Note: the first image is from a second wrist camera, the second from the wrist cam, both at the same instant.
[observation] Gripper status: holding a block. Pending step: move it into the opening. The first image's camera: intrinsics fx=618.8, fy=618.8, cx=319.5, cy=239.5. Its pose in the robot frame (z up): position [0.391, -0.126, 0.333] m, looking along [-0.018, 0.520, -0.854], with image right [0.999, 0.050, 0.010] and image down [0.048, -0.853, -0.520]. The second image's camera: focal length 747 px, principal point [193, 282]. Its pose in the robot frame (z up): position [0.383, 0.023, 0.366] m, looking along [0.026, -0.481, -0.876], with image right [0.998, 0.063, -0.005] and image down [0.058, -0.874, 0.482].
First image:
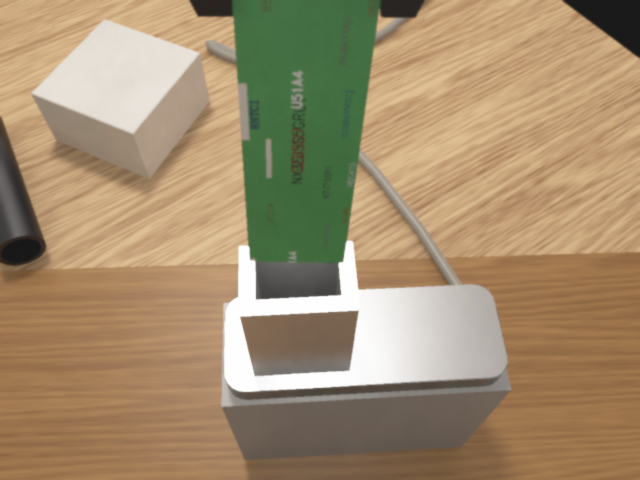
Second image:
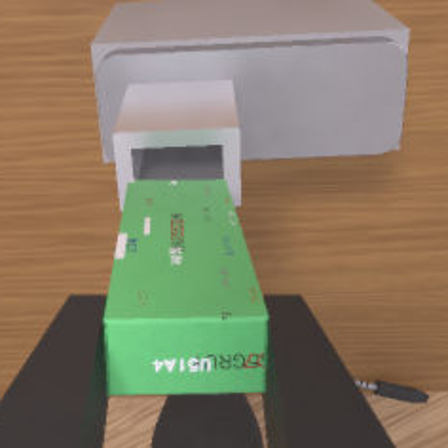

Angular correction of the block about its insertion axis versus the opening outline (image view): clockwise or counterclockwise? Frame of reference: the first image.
counterclockwise

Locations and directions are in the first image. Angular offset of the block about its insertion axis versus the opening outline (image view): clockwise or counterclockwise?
clockwise

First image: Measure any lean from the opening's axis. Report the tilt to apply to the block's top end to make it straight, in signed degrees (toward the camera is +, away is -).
+7°

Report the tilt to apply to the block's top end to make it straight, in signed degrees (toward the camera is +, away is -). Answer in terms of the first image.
+7°

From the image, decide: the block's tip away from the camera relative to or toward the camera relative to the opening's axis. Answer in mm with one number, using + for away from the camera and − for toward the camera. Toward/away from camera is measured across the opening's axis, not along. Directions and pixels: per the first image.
-1.1

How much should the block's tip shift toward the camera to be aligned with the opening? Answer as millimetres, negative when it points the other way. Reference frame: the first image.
-1.1

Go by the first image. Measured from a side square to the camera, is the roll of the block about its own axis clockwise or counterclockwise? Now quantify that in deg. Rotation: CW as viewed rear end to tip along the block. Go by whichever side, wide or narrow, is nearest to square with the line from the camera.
Counterclockwise, 1°

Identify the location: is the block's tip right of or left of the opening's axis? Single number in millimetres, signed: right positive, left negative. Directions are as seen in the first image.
0.2

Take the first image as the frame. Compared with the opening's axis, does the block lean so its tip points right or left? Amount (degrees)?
Left, 3°

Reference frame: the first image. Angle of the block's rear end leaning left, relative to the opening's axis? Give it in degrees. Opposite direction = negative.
-3
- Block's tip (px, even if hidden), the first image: [296, 243]
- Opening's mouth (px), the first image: [297, 277]
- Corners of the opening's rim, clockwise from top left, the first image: [254, 259], [338, 255], [342, 296], [254, 300]
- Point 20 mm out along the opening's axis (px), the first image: [296, 239]
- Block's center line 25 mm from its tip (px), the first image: [299, 173]
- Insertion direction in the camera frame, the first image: [-0.01, 0.52, 0.85]
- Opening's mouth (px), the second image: [178, 170]
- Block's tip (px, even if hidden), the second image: [177, 204]
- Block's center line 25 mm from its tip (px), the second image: [179, 238]
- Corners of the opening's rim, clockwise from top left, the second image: [130, 148], [223, 144], [224, 191], [135, 195]
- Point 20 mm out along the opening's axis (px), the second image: [176, 200]
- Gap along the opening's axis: 19.9 mm
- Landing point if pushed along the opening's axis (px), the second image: [179, 174]
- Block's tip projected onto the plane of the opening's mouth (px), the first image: [298, 280]
